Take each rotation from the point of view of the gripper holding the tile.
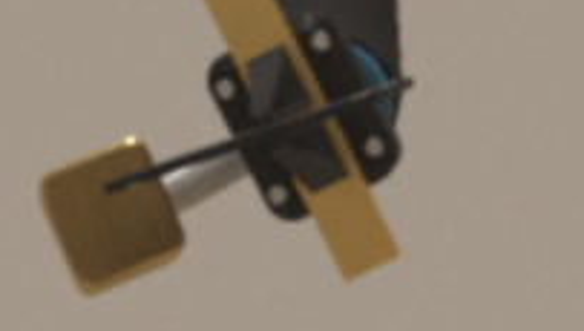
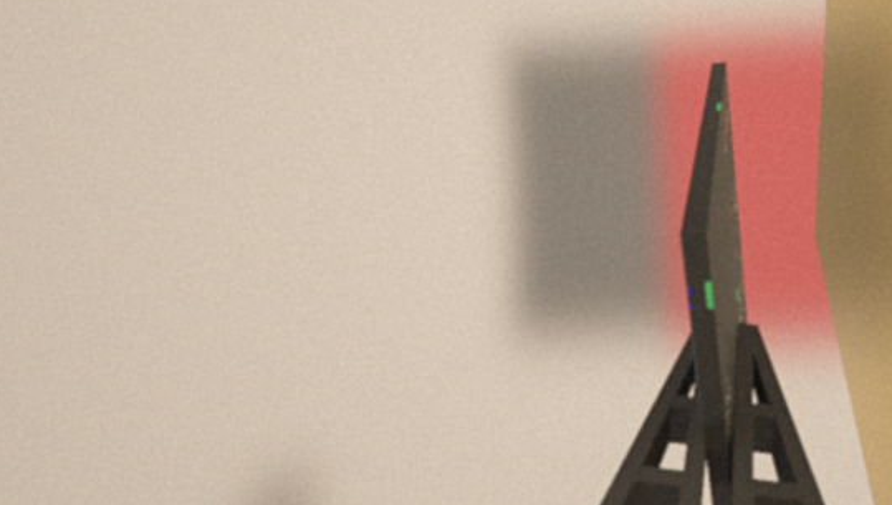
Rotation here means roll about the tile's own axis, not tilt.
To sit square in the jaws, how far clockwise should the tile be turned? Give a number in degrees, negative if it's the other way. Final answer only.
7

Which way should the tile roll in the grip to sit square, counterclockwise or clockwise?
clockwise

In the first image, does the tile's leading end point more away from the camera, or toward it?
toward

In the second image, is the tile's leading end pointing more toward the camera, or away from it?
away
